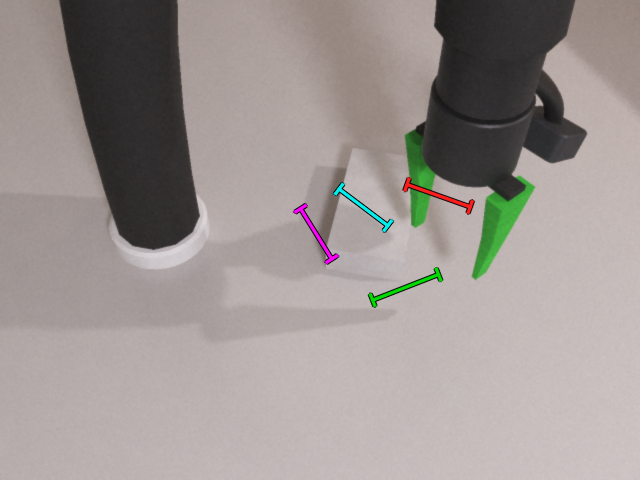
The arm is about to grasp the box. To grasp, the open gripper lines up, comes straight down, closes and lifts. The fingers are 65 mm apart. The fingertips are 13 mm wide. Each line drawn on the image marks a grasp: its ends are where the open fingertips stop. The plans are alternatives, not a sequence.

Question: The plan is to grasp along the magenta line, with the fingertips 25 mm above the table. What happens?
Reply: A finger catches its edge, and pushes it aside.

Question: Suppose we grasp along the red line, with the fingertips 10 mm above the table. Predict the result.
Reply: A finger hits the box on the way in.

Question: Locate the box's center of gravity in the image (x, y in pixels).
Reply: (375, 211)
